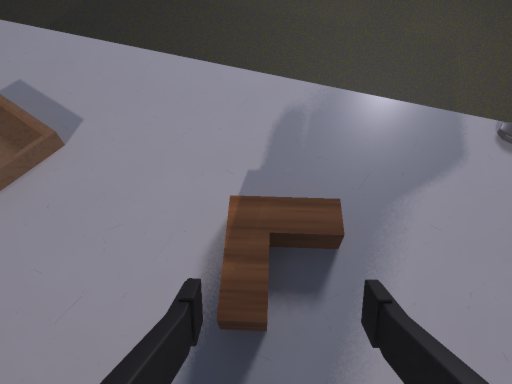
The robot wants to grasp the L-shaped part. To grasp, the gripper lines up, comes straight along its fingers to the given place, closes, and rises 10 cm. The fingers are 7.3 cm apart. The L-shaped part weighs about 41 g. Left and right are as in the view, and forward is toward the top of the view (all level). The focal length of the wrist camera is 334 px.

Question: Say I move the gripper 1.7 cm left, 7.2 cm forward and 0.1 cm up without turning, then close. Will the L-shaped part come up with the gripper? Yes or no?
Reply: No

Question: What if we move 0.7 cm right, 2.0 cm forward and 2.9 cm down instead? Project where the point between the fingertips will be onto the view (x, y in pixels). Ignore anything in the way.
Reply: [289, 281]

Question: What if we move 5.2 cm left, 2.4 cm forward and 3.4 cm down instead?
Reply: [188, 277]

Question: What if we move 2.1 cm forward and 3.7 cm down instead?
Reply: [277, 285]

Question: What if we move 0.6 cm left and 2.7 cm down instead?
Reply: [268, 316]

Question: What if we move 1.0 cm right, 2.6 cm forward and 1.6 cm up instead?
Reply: [302, 233]

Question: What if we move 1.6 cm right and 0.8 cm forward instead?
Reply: [314, 282]

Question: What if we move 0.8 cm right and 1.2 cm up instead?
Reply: [301, 292]

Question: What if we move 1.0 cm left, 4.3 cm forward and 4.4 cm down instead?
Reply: [260, 254]
